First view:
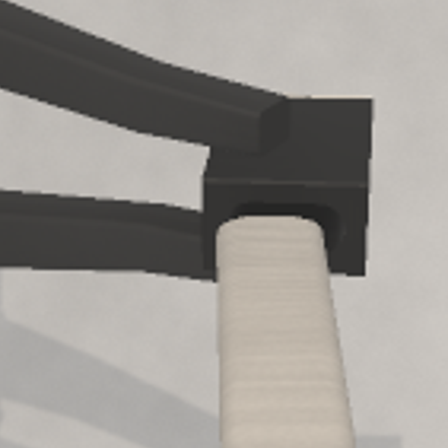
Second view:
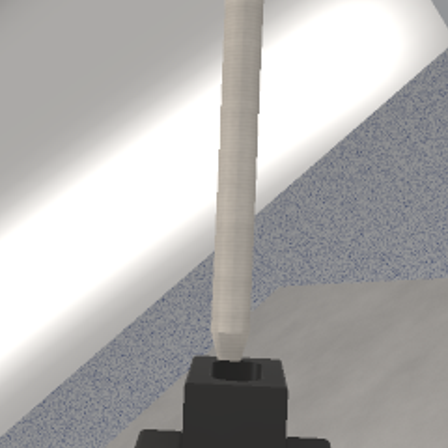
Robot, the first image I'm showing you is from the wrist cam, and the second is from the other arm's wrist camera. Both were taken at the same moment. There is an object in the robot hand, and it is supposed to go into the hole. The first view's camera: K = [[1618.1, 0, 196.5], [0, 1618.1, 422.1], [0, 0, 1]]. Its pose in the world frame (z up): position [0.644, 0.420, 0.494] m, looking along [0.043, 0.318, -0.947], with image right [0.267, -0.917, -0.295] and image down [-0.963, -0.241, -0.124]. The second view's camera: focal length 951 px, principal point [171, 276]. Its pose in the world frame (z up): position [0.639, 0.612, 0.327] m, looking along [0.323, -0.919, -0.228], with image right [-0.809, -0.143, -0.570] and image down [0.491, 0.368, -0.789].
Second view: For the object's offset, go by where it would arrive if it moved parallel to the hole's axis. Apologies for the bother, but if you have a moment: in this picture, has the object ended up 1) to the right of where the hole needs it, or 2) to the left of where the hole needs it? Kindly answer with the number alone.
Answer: 2
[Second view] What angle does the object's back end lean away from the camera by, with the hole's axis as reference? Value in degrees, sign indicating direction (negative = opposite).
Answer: +6
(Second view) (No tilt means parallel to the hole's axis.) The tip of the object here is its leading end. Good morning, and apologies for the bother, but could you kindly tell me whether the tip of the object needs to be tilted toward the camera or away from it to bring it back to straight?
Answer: Away
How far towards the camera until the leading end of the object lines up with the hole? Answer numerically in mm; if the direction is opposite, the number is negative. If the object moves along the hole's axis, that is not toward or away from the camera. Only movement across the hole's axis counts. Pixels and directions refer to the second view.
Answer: -2.1
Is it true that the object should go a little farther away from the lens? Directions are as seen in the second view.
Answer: Yes
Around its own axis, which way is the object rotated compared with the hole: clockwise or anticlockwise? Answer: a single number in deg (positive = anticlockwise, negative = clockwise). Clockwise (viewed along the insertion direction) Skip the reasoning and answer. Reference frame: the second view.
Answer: 0
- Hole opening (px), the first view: [284, 228]
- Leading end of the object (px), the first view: [268, 226]
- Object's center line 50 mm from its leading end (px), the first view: [284, 402]
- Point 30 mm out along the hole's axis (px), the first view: [269, 323]
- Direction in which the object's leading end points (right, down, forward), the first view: [0.00, -0.50, 0.87]
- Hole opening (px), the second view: [236, 370]
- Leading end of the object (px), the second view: [229, 358]
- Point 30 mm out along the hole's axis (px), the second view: [245, 165]
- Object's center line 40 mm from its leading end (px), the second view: [241, 84]
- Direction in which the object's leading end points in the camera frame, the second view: [-0.04, 1.00, -0.02]
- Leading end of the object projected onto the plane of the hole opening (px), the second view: [228, 372]
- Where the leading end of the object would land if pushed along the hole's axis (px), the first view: [269, 221]
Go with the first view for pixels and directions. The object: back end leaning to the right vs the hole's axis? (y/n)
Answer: Yes
